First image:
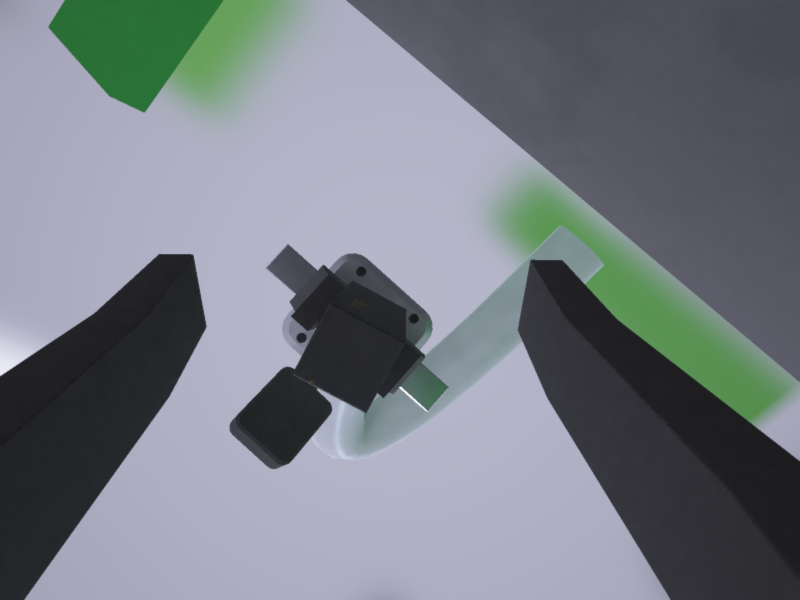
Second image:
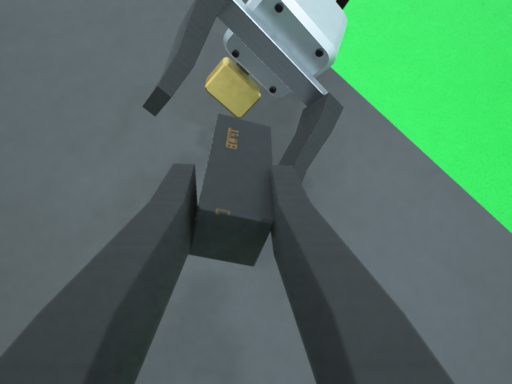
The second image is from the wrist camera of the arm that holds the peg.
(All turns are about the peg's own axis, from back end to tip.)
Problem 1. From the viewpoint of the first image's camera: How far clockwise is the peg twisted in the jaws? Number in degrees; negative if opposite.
-13

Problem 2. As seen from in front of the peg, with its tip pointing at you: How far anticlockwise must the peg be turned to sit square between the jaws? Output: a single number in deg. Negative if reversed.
-13
